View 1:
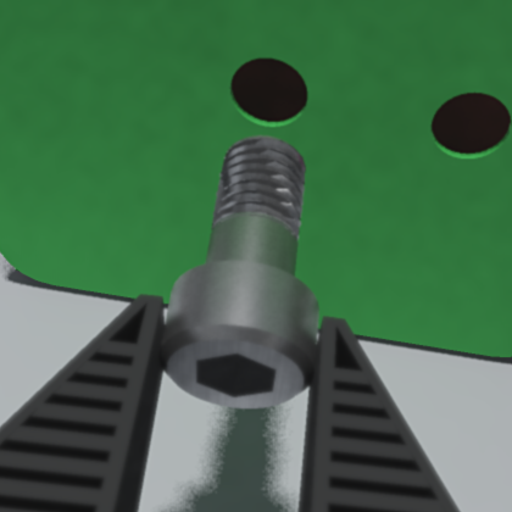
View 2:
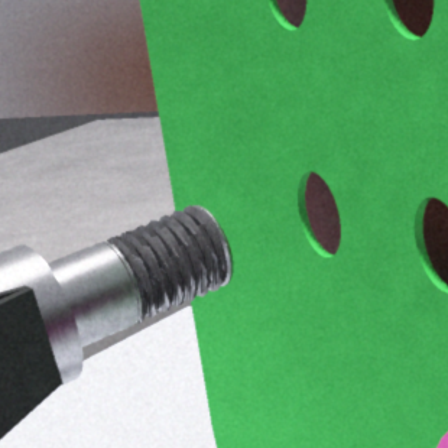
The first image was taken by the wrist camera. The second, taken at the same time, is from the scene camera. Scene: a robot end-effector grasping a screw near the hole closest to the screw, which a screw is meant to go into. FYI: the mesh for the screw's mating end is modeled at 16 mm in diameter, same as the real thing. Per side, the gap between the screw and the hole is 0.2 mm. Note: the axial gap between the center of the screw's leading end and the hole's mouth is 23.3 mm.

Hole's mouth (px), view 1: (268, 93)
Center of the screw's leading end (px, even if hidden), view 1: (264, 164)
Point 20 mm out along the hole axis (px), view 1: (254, 152)
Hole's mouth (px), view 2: (318, 214)
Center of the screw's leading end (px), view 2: (211, 244)
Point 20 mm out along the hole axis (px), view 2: (222, 239)
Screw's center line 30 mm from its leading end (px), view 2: (61, 306)
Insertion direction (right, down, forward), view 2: [0.84, -0.24, 0.49]
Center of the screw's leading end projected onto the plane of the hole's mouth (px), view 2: (324, 215)
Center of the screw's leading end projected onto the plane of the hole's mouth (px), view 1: (280, 94)
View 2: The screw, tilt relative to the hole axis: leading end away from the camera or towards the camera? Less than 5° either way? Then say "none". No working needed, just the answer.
none
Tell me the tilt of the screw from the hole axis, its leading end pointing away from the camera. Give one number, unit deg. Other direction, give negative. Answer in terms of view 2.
+1
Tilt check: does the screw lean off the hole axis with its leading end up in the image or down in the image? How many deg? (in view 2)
Up, 7°
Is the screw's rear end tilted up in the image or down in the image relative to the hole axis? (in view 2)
Down
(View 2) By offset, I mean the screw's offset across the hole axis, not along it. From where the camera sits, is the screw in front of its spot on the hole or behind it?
in front
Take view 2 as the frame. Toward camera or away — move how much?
2 mm away from the camera.
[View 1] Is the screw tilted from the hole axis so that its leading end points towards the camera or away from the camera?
Towards
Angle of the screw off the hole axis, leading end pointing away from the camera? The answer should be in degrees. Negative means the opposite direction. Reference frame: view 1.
-7
